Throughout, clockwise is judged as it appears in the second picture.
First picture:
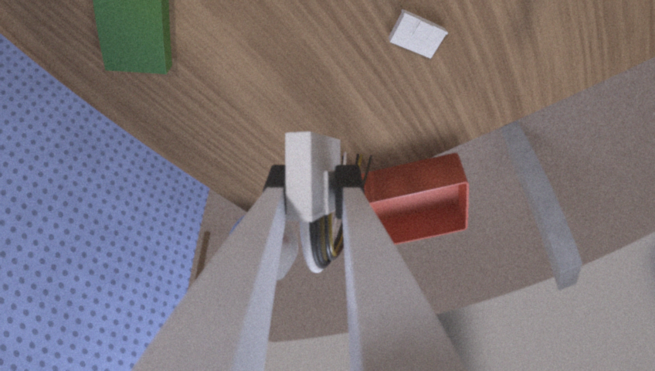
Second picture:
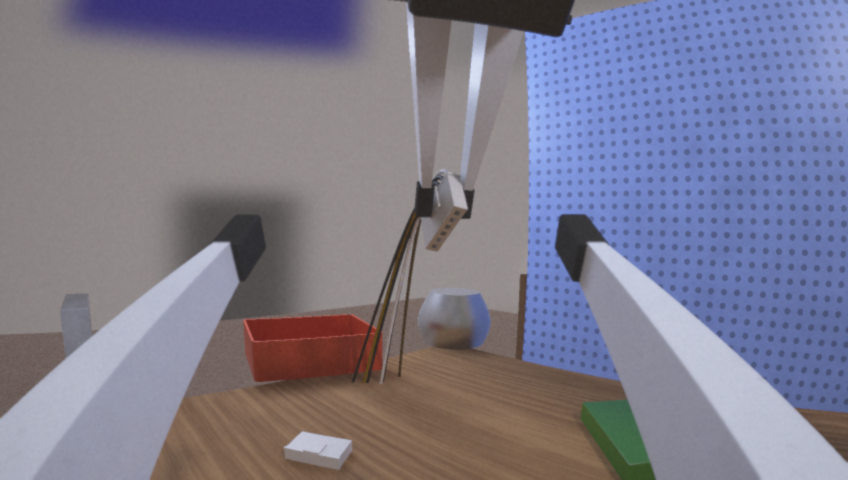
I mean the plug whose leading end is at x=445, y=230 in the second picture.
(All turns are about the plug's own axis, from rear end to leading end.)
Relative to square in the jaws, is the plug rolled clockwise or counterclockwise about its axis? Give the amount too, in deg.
clockwise, 16°

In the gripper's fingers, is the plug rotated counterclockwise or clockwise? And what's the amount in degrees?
clockwise, 16°
